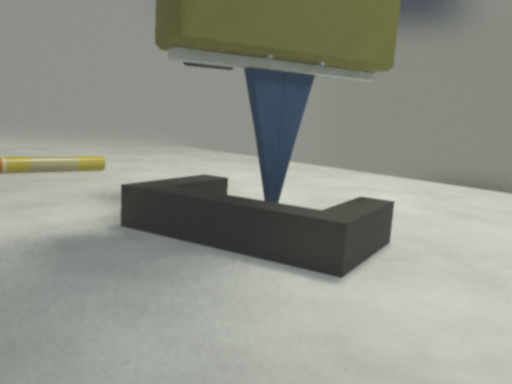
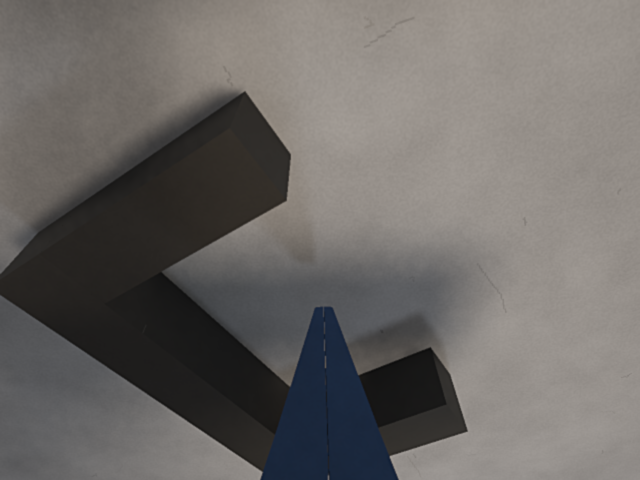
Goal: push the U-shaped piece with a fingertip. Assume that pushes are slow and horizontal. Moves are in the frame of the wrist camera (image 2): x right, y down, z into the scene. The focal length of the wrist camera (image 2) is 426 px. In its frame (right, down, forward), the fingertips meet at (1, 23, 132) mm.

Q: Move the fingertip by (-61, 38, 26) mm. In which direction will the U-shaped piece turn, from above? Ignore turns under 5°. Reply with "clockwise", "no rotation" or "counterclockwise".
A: no rotation

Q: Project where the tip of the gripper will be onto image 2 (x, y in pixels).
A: (159, 402)

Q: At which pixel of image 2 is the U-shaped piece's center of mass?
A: (245, 352)

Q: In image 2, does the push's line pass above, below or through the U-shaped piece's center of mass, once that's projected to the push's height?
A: Through it

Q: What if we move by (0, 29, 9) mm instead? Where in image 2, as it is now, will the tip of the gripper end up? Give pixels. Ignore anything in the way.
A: (323, 395)
